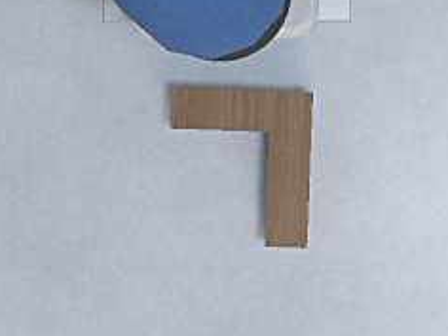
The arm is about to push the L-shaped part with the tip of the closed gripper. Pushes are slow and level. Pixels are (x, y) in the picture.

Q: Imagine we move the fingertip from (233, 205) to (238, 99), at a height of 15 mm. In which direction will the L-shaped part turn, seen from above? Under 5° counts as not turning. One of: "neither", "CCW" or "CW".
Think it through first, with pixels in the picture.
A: In the picture, it goes mostly up.
The center of mass is at (263, 145).
The push's line passes left of the center of mass.
Pushing up, left of the center of mass, turns it clockwise.
Answer: CW
